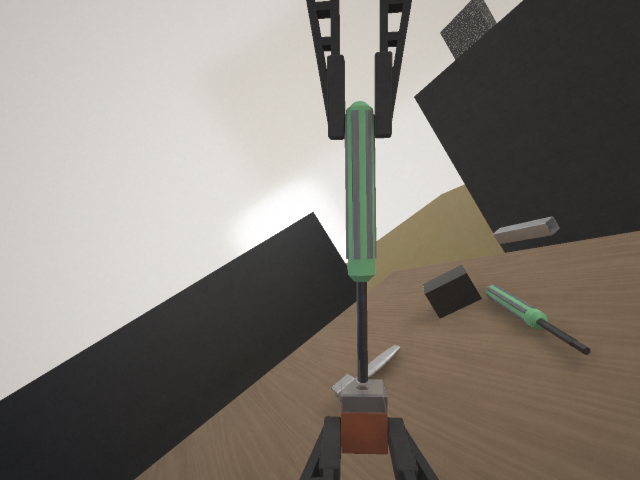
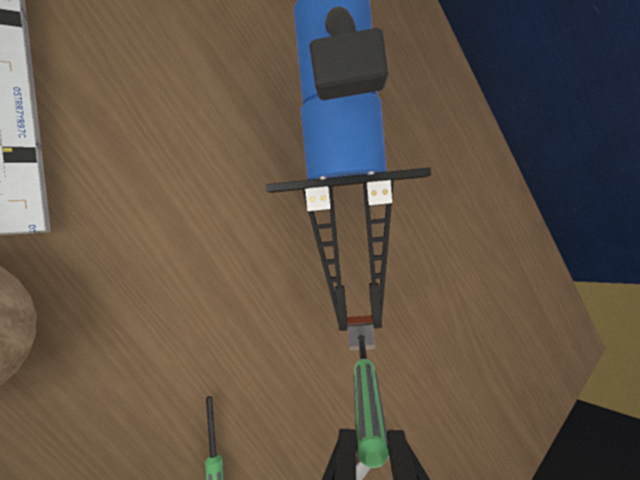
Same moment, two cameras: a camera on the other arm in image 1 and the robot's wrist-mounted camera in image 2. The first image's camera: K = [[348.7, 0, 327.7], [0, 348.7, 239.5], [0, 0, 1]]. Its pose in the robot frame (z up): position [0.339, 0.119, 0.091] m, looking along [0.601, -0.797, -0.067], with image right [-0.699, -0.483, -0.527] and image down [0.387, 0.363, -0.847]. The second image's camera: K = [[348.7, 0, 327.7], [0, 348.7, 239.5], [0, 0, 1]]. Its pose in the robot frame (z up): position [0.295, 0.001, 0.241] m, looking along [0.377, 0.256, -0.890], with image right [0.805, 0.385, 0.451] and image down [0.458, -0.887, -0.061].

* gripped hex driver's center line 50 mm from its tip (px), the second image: [364, 370]
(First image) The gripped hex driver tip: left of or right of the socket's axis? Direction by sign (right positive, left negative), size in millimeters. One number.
0
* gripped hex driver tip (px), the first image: [362, 381]
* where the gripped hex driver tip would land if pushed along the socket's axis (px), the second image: [361, 337]
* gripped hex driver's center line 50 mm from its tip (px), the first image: [361, 268]
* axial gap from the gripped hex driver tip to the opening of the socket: 3 mm
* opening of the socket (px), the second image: [361, 337]
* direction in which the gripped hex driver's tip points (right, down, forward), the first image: [0.01, 1.00, 0.00]
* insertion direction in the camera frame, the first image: [0.01, 1.00, -0.01]
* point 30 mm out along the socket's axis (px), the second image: [363, 355]
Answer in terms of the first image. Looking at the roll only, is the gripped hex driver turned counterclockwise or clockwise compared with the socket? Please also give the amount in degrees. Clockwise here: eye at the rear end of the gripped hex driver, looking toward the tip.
Can't tell exactly from this view: probably between 11° clockwise and 28° counterclockwise. A closer look or another angle would help.
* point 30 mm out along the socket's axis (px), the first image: [362, 319]
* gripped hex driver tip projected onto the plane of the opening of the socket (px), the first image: [362, 387]
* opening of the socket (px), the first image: [362, 387]
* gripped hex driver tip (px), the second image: [361, 339]
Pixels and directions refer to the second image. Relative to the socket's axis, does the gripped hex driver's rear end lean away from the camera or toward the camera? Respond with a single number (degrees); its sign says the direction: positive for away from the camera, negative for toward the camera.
0
